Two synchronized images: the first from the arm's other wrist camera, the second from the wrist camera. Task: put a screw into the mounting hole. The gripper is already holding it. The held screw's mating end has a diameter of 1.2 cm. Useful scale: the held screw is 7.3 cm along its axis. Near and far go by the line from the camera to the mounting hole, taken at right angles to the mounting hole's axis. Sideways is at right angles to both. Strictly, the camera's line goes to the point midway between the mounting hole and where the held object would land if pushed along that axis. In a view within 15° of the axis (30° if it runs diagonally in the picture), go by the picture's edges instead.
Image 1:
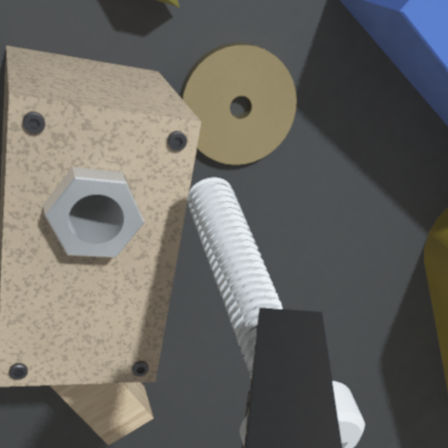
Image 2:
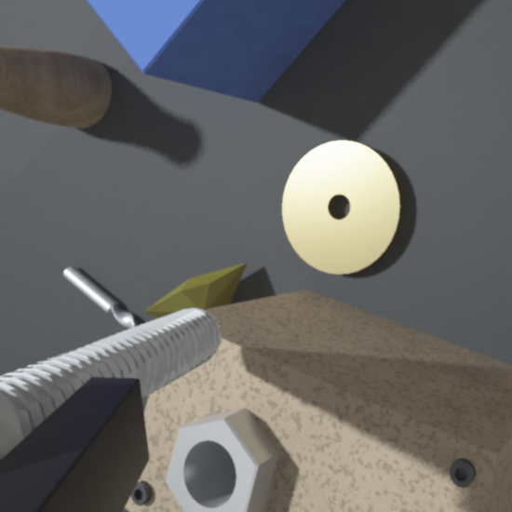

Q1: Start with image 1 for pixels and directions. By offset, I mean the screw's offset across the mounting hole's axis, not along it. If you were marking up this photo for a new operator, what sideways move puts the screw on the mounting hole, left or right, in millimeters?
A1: Left, 27.7 mm
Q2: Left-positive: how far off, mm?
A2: -27.7 mm
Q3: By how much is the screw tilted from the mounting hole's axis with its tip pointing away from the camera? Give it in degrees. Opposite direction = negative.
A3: -17
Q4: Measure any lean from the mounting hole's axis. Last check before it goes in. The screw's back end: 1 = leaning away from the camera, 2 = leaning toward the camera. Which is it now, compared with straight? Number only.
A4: 1
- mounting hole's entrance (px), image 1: (96,219)
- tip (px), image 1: (209,194)
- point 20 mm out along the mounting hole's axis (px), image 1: (107,256)
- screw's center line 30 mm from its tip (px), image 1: (243,281)
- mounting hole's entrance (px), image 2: (209,474)
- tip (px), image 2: (194,336)
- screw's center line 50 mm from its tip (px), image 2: (22,416)
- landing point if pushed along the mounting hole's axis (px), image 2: (203,333)
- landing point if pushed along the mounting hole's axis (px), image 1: (206,190)
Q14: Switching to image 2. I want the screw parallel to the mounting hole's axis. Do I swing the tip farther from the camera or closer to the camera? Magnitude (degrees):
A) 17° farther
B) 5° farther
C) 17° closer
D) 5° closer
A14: C
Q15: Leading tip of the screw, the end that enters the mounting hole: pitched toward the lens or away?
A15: Away
